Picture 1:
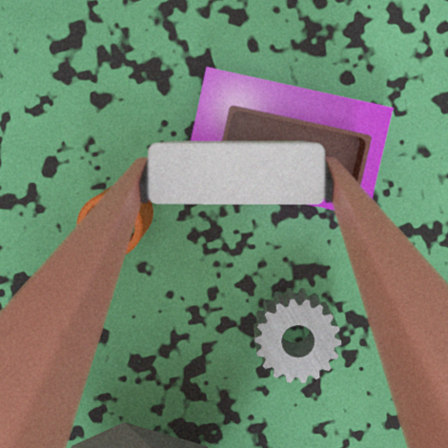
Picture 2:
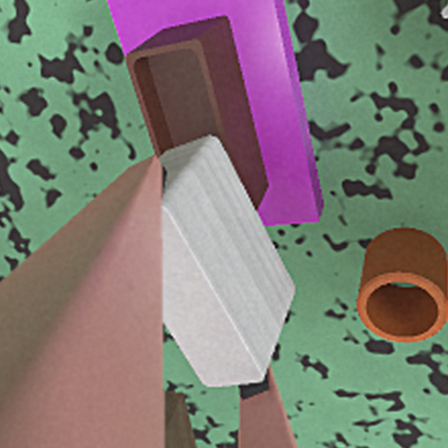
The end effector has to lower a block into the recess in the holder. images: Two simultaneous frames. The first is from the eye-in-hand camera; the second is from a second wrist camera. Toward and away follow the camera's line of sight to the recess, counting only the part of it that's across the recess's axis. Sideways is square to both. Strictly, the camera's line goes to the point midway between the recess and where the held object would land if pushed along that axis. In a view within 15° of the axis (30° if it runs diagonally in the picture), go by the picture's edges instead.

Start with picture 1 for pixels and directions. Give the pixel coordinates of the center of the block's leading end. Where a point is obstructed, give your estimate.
(238, 165)
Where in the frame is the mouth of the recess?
(295, 148)
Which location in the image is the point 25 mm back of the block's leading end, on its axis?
(236, 172)
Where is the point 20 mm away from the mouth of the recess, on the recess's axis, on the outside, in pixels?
(304, 154)
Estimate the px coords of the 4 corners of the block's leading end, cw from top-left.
(167, 140), (309, 141), (309, 190), (167, 189)
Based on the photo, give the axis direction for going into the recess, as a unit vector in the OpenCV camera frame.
[0.00, -0.05, 1.00]
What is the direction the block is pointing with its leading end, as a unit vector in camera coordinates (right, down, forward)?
[0.02, 0.00, 1.00]
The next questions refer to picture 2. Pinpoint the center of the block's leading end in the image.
(231, 224)
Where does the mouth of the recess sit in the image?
(189, 146)
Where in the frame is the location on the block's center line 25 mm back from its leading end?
(191, 295)
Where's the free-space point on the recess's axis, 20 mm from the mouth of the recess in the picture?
(157, 187)
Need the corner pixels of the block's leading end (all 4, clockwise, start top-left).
(159, 152), (216, 132), (298, 292), (244, 303)
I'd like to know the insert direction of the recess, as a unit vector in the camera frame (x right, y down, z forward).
[0.30, -0.50, 0.81]
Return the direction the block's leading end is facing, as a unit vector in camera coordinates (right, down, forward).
[0.34, -0.54, 0.77]
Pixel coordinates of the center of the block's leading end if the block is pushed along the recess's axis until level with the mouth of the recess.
(240, 207)
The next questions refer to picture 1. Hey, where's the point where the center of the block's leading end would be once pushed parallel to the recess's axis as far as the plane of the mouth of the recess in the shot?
(238, 162)
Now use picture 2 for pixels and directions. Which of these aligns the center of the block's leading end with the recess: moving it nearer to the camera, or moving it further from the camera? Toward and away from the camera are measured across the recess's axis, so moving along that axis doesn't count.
nearer
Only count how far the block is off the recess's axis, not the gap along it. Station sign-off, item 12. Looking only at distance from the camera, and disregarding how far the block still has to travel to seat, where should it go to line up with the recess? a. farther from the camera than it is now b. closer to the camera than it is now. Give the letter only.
b
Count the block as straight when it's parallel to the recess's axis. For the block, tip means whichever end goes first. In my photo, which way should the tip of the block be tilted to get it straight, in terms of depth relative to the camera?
Away from the camera
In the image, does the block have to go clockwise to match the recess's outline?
Yes.
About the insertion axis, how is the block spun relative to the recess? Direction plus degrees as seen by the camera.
CCW 12°
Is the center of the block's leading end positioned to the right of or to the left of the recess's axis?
right
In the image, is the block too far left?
No
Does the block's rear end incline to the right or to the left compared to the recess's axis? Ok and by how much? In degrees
left, 1°
